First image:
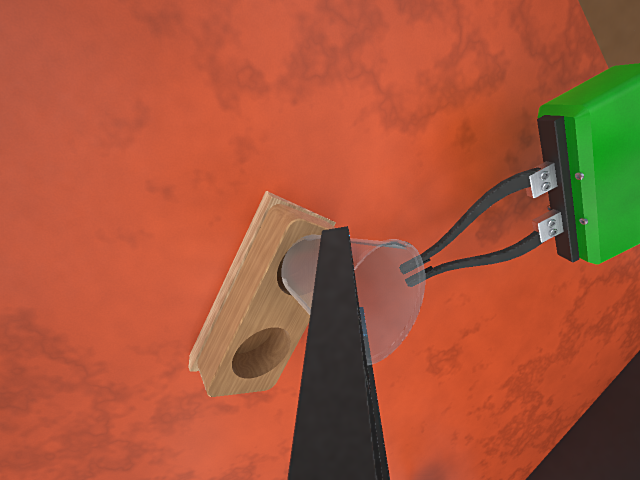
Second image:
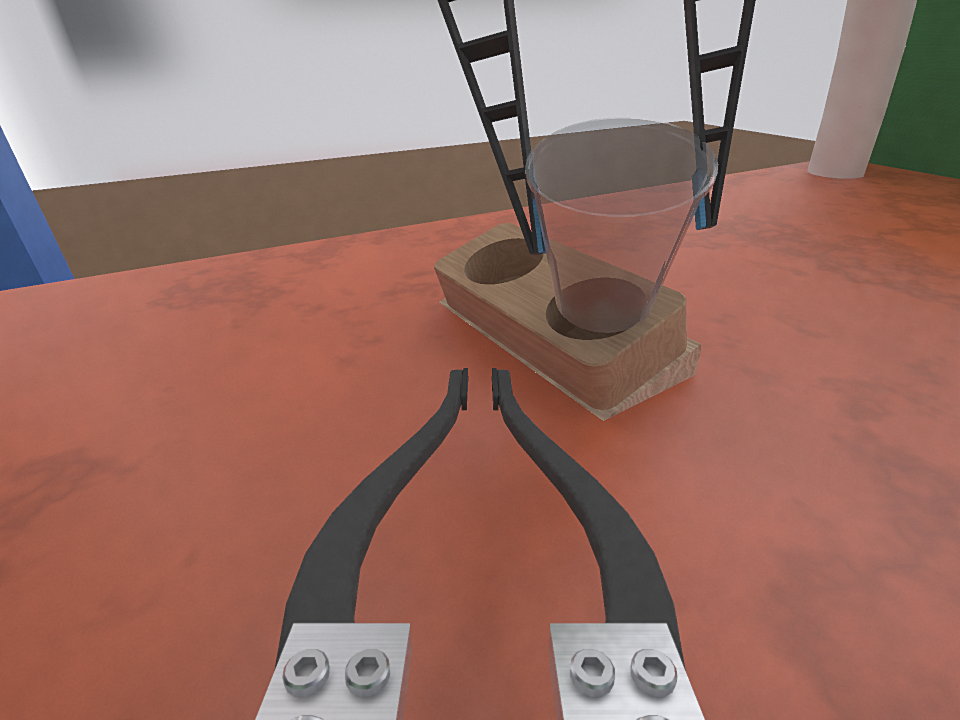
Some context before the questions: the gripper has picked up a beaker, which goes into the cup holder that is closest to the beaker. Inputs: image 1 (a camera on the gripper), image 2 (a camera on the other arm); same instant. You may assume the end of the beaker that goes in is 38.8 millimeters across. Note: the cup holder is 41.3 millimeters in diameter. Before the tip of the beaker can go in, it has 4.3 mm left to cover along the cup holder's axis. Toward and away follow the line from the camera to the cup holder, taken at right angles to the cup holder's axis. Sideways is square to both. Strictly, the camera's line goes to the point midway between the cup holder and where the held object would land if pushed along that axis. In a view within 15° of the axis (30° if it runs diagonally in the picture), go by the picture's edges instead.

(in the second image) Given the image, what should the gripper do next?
Tilt the beaker's rear end 10 degrees left and 8 degrees to the far side, pivoting on its tip. Move the beaker 4 mm left. Then push it straight in.
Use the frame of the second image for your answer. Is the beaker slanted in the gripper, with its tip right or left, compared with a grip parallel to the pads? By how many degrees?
10 degrees left
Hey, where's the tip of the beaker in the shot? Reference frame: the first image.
(309, 266)
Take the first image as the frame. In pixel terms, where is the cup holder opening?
(307, 267)
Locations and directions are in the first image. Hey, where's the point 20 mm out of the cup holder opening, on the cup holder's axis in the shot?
(325, 284)
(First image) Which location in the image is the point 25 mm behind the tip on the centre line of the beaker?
(336, 279)
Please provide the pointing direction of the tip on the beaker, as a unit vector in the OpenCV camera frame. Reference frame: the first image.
[-0.60, -0.22, 0.77]
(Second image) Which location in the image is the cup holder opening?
(595, 306)
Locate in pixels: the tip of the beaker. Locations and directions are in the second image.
(603, 297)
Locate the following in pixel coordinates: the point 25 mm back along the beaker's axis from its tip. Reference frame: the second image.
(609, 248)
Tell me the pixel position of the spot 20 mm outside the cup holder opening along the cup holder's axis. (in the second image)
(589, 266)
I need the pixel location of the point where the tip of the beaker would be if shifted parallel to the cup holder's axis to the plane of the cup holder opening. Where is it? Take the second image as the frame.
(604, 306)
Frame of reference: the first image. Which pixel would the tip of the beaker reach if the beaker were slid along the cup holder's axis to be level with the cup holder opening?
(306, 262)
